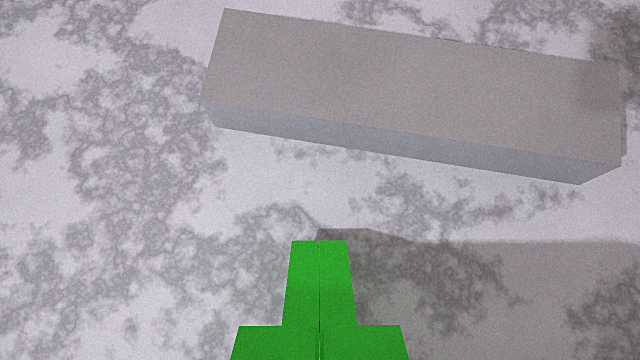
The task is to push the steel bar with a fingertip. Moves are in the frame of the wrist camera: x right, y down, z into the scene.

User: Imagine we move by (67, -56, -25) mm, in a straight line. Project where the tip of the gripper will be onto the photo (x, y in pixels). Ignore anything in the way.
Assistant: (525, 102)

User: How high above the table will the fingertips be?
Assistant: 48 mm

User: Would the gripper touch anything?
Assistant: No.
